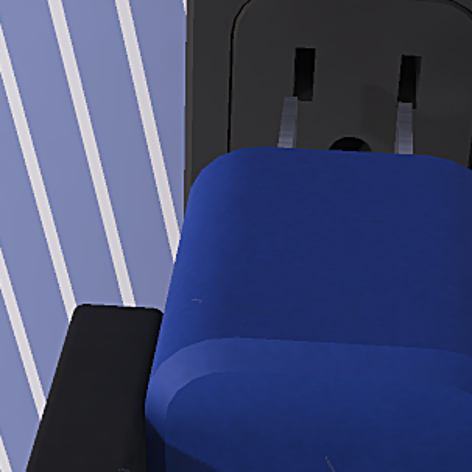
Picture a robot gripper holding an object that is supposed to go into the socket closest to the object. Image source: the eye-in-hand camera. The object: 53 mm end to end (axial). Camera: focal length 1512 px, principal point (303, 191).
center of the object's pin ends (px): (344, 161)
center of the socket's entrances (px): (353, 115)
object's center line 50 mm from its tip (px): (329, 456)
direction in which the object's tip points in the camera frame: [0.05, -0.53, 0.85]
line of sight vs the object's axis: 31°
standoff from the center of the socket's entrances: 13.0 mm
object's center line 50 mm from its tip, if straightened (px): (328, 459)
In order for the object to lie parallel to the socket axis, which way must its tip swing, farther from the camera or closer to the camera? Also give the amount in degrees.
0°
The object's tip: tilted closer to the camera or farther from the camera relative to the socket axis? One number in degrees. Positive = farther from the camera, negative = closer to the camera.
0
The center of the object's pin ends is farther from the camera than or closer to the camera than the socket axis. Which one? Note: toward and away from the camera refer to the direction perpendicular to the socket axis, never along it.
closer
